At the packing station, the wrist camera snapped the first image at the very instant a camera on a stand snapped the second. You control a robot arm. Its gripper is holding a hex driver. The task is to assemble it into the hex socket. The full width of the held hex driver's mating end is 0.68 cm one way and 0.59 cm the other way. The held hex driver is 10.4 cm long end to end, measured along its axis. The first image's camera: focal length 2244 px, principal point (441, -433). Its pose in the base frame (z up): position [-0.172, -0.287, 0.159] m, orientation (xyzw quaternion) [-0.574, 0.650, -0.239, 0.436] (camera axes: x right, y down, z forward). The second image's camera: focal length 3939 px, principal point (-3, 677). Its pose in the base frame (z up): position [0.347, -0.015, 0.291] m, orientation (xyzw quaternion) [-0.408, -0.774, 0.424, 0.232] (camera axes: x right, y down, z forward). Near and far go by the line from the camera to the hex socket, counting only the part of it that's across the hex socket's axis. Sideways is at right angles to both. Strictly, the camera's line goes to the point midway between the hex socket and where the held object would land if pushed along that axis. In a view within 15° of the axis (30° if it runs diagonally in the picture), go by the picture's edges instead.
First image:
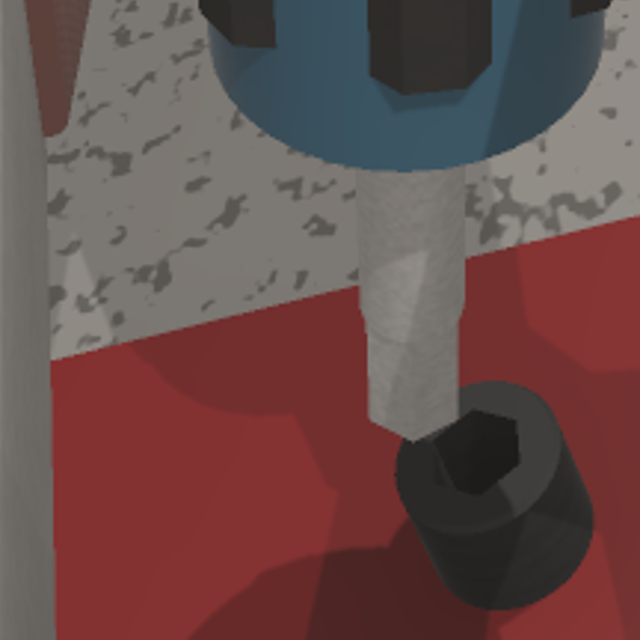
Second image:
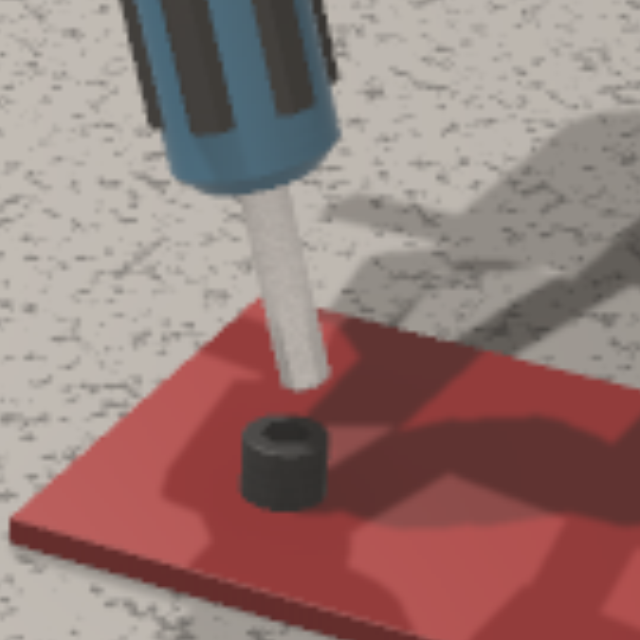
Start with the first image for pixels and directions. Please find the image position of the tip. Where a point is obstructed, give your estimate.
(414, 402)
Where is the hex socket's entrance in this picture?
(475, 451)
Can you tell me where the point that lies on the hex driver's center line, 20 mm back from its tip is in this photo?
(410, 189)
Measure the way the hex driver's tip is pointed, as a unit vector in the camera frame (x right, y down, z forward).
[0.01, 0.85, 0.52]
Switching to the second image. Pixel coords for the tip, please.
(306, 383)
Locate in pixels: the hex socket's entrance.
(286, 433)
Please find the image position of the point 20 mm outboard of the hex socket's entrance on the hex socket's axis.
(294, 303)
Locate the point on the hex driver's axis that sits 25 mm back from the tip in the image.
(268, 212)
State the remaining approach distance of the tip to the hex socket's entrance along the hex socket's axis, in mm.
8 mm
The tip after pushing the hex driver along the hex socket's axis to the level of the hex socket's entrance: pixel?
(303, 433)
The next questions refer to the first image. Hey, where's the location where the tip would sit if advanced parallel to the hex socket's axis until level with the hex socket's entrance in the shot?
(448, 473)
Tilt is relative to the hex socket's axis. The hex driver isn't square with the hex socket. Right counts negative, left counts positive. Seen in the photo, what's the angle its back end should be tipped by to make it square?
16°
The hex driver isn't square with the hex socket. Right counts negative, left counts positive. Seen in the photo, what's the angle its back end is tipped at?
-16°
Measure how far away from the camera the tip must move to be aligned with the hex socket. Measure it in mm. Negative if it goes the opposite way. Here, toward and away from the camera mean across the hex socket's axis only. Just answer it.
1
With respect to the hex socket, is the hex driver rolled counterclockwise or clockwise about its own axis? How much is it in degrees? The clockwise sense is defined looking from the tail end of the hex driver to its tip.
2° clockwise
